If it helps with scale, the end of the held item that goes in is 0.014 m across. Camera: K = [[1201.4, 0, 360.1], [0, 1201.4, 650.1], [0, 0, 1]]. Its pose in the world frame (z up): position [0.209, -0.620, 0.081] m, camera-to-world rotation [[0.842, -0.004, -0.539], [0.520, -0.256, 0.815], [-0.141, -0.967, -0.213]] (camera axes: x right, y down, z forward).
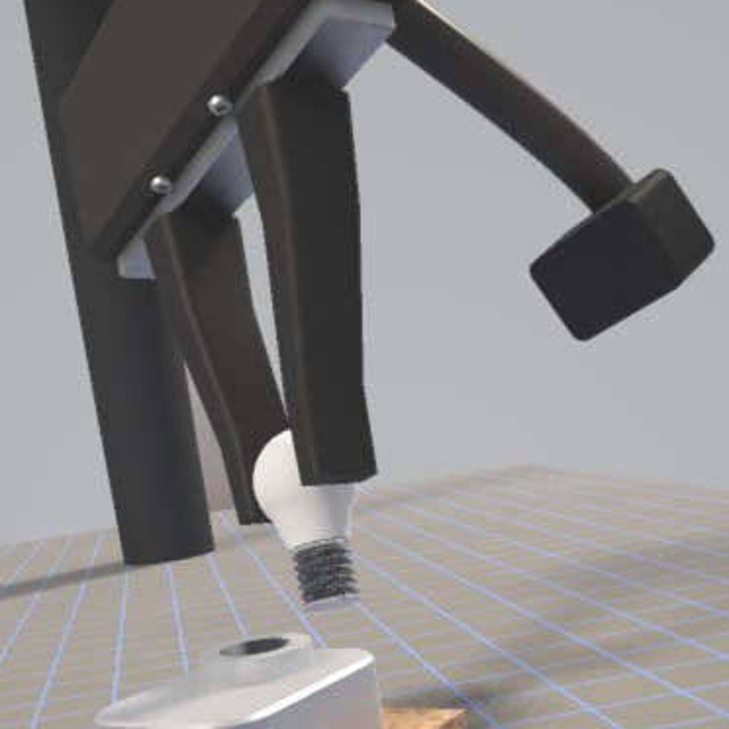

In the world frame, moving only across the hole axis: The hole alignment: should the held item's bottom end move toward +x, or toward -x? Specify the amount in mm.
0 mm

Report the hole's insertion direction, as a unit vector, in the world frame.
[0.00, 0.00, -1.00]

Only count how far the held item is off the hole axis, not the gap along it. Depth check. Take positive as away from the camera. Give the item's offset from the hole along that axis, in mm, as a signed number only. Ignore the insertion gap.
+23

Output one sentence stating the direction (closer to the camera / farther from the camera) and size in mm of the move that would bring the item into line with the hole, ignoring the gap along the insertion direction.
Move it 23 mm closer to the camera.

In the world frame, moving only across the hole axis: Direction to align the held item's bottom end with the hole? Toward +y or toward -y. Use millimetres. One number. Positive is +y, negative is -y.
-29

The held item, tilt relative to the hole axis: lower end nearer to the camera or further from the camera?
nearer

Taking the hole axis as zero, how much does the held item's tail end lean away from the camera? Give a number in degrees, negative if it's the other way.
17

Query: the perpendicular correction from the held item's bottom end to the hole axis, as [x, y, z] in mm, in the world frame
[-0.4, -29.4, 0.0]

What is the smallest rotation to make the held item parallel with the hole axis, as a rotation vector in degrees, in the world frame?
[12, 12, 0]

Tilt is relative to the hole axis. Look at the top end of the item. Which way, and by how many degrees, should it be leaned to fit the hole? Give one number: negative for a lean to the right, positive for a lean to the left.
-3°

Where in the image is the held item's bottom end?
(332,605)

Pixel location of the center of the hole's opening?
(255,646)

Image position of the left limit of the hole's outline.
(219,652)

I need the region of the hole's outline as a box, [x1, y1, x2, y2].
[219, 638, 290, 656]

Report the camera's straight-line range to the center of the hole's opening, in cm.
25.0 cm

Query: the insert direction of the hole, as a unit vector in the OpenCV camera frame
[0.14, 0.97, 0.21]

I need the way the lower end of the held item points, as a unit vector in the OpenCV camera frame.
[0.20, 0.98, -0.09]

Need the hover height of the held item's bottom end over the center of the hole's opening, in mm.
2
